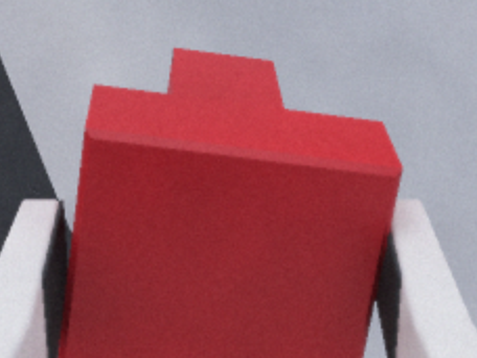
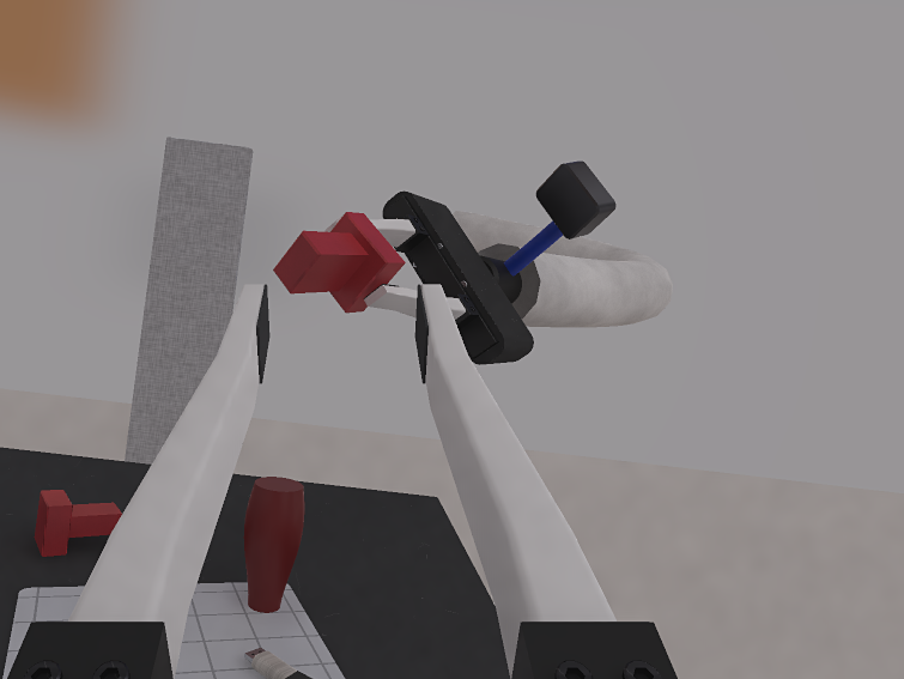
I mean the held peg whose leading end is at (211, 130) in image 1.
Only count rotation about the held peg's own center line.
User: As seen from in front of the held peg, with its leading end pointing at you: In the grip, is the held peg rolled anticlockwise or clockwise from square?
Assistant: anticlockwise
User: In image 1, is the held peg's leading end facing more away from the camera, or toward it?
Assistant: away
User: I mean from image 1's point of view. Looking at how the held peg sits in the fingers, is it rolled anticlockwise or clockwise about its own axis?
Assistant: clockwise
